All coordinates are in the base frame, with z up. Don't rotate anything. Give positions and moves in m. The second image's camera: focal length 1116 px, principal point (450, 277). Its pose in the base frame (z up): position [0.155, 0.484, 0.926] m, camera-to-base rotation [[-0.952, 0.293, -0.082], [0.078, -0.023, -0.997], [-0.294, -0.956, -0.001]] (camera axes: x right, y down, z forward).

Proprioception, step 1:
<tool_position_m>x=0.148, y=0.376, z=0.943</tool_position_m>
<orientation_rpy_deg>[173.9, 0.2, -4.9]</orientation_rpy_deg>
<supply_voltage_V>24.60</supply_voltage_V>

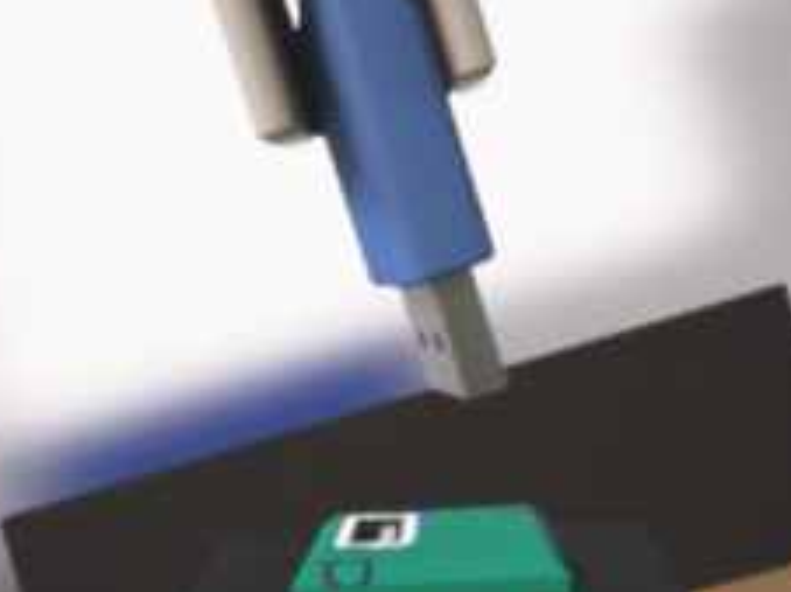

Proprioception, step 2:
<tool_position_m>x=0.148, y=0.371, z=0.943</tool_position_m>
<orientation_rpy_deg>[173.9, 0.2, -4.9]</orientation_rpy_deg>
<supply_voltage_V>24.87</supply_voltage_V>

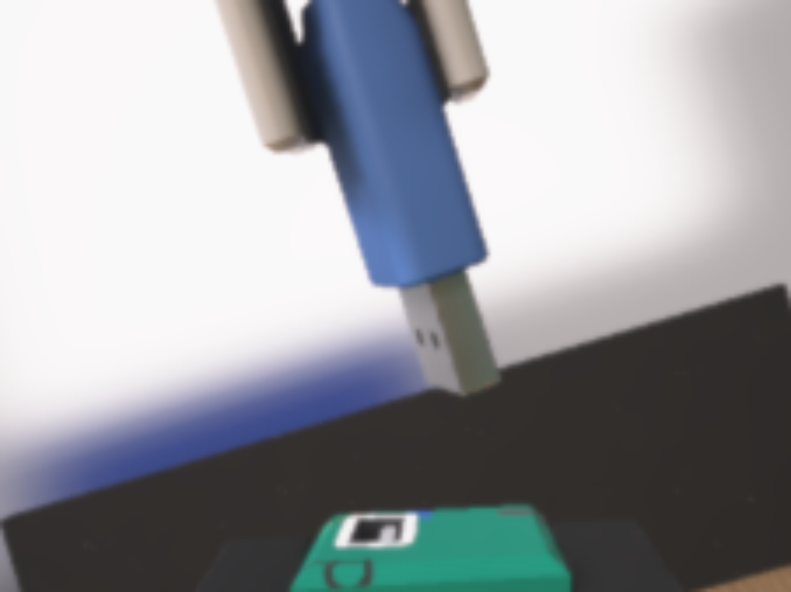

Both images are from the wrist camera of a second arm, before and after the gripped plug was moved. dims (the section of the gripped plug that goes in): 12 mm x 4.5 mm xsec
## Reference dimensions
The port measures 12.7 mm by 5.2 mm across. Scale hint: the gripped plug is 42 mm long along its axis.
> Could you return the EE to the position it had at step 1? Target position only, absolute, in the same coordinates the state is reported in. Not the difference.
x=0.148, y=0.376, z=0.943

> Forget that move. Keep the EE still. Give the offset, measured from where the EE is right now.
x=0.000, y=0.000, z=0.000
